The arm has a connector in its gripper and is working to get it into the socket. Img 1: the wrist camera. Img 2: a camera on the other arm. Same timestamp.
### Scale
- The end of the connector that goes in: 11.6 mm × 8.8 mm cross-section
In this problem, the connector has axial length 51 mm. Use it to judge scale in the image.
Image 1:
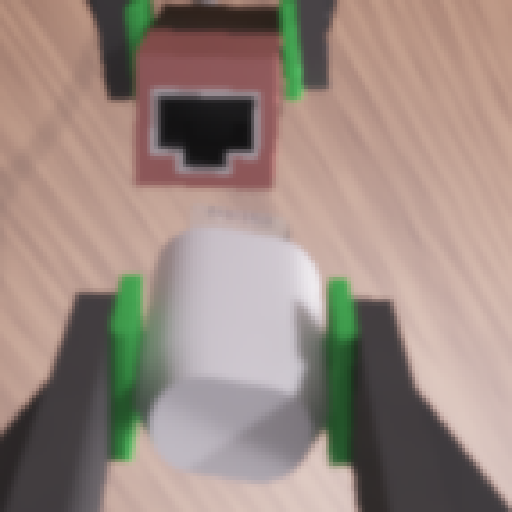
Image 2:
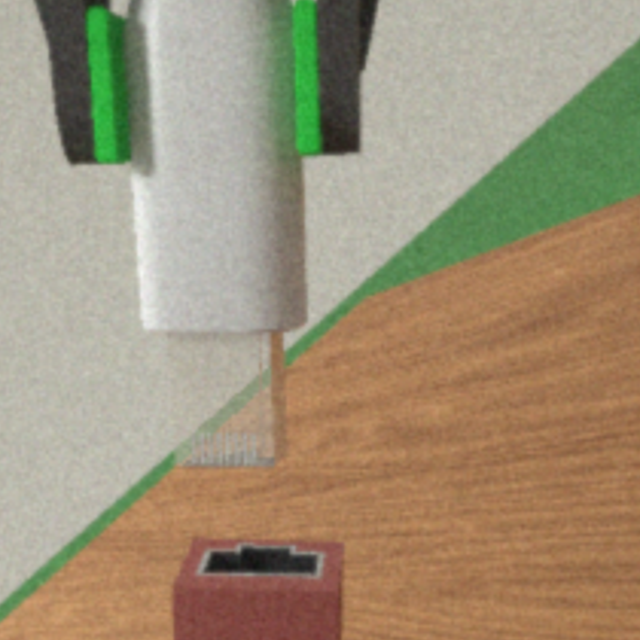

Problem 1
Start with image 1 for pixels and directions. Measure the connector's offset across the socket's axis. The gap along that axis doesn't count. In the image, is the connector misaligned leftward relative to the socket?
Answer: No
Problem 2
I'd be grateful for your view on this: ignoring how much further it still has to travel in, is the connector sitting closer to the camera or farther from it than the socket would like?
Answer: farther
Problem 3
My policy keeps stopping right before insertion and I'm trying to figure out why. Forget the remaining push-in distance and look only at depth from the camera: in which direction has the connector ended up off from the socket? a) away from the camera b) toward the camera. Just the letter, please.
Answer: a
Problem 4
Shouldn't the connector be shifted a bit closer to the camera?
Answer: Yes
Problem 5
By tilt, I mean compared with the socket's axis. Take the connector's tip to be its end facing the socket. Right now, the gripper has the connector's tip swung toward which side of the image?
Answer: Left
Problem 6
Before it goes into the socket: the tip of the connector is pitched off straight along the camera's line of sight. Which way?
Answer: Toward the lens
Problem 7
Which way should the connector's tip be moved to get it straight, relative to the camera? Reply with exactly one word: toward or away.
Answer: away
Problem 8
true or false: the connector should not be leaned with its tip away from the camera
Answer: false
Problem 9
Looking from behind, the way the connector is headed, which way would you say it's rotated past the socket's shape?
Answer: Clockwise.
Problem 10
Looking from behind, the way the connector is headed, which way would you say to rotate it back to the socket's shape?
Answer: Counterclockwise.
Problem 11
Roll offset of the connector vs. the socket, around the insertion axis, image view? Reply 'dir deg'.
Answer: cw 9
